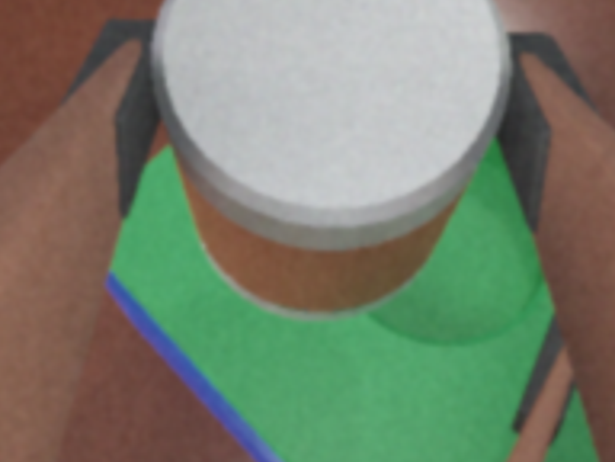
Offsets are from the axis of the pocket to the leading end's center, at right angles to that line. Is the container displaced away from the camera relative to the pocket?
No

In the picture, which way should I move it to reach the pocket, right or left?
right

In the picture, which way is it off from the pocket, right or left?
left
